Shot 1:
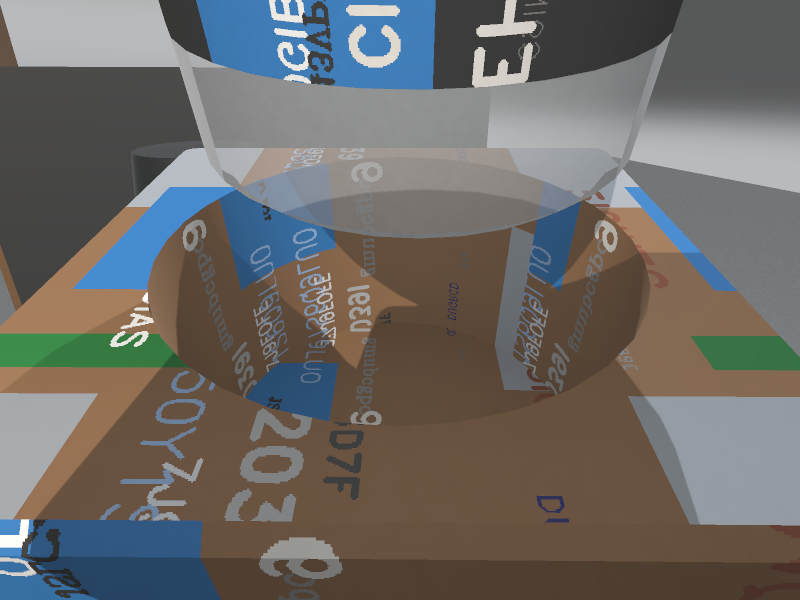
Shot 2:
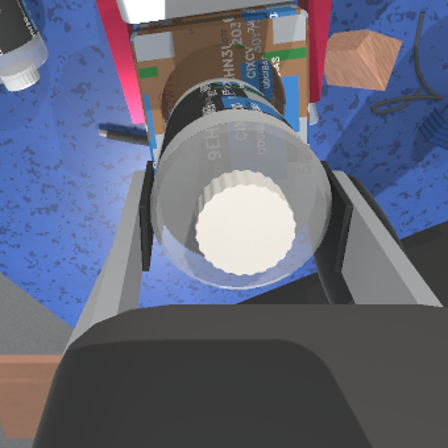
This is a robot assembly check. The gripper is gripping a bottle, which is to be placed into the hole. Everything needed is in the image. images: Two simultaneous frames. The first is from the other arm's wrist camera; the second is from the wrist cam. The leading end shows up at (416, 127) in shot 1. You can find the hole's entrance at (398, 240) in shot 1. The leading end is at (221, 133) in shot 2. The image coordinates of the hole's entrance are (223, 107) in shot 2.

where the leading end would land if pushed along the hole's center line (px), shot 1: (414, 210)
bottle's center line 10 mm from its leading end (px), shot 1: (417, 44)
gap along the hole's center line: 12 mm
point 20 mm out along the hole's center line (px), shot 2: (226, 121)

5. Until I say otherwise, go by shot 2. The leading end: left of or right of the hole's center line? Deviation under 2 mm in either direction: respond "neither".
left

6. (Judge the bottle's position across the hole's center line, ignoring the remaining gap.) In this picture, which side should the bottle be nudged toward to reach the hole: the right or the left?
It should be nudged toward the right.
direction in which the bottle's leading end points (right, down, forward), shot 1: [0.01, 0.72, 0.69]
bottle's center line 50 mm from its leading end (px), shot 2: (229, 164)
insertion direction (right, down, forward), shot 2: [0.00, -0.47, 0.88]

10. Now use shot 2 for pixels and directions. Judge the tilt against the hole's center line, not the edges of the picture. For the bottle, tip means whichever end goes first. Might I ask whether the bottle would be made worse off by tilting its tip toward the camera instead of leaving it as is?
No

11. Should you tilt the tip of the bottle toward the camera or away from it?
toward
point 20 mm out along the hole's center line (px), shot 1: (397, 73)

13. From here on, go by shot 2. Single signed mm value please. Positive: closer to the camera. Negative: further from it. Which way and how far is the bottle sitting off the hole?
-9

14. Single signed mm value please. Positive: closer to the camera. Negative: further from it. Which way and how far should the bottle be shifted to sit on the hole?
9
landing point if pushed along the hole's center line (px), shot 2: (220, 125)

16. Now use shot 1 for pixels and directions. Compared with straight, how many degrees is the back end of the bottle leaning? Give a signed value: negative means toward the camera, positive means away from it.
-7°

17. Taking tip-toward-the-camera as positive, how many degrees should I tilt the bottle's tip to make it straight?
7 degrees
